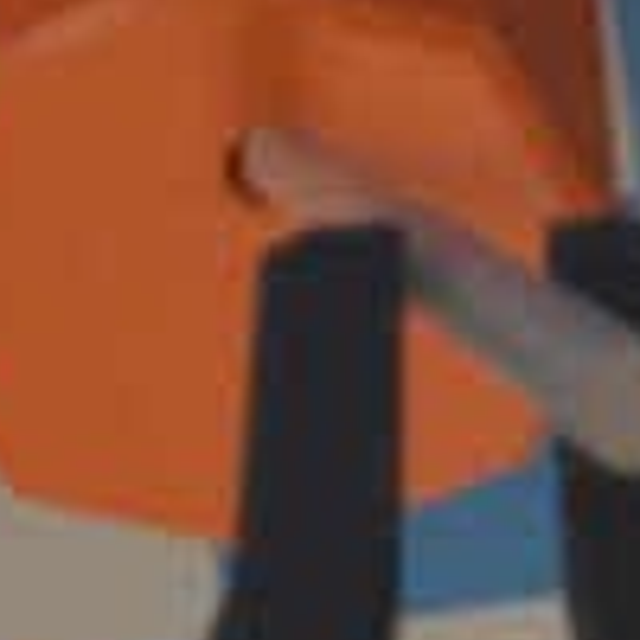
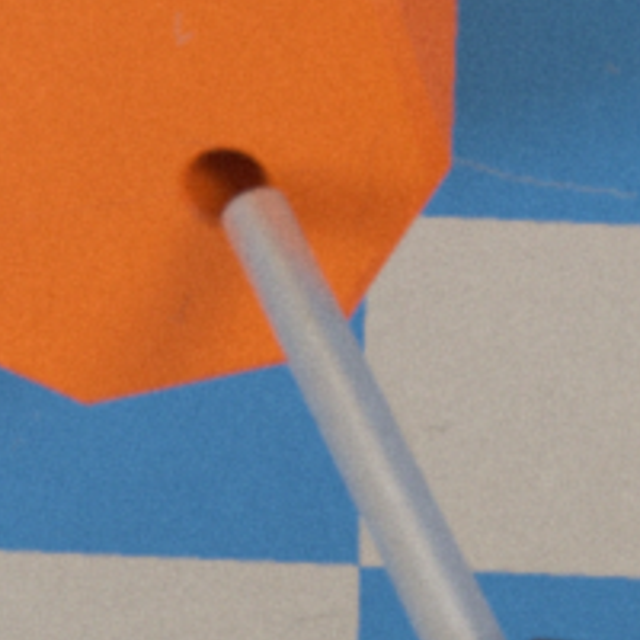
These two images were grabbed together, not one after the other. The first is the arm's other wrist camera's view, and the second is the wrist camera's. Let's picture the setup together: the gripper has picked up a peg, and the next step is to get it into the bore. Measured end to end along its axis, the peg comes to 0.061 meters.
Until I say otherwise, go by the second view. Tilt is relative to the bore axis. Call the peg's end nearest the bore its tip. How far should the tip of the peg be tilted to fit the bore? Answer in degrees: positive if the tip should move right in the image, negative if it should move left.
+29°

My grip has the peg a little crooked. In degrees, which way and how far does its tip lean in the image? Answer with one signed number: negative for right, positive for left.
29°

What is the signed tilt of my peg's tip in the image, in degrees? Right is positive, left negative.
-29°

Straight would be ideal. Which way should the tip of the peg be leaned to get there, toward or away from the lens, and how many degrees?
Away from the lens, 17°

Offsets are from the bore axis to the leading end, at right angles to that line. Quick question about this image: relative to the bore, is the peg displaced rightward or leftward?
It's displaced rightward.

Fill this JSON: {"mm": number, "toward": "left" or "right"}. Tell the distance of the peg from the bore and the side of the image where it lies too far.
{"mm": 2.0, "toward": "right"}
